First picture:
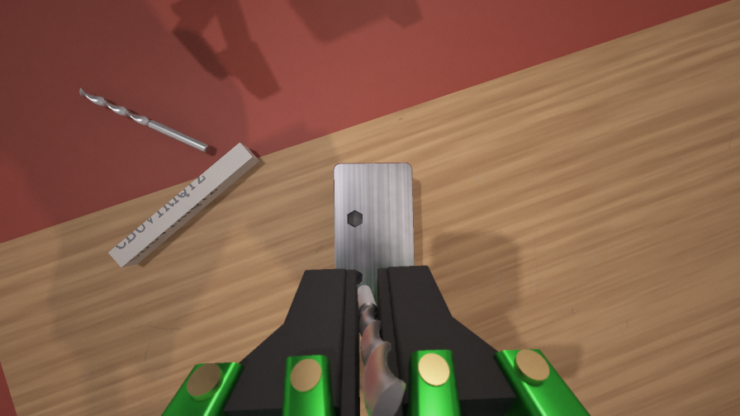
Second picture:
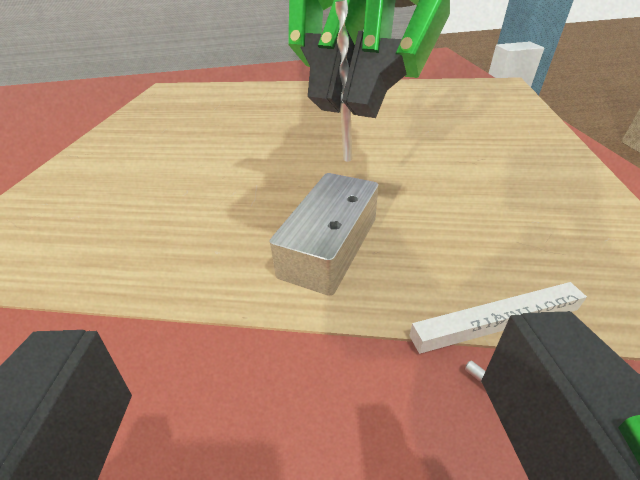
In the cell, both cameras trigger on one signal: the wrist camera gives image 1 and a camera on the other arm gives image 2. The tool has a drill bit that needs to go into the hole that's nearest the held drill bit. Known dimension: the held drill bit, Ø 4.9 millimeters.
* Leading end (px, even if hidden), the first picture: [364, 291]
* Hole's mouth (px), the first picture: [355, 277]
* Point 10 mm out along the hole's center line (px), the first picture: [355, 283]
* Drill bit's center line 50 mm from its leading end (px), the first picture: [373, 337]
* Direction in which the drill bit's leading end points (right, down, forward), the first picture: [-0.05, 0.14, 0.99]
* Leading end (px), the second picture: [347, 159]
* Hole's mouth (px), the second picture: [352, 198]
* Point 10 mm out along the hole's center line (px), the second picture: [352, 183]
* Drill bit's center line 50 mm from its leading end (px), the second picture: [343, 58]
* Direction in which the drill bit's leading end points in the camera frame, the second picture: [0.11, 0.68, 0.72]
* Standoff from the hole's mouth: 24.4 mm
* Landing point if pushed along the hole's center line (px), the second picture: [347, 197]
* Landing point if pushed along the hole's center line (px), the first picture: [363, 277]

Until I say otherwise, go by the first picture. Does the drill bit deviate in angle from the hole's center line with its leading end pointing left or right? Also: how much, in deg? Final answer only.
Left, 1 deg

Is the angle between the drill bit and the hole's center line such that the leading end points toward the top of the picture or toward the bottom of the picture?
Down

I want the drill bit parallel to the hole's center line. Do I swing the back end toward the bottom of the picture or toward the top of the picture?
Down

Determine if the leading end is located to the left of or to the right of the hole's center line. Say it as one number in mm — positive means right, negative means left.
3.2

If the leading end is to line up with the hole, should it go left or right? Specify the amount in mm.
Left, 3.2 mm

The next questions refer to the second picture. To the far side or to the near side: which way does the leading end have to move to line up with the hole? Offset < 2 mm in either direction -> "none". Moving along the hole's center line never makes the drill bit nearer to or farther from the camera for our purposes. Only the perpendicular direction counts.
none

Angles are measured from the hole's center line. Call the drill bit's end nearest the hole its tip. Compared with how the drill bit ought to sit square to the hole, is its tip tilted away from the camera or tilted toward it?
Away from the camera
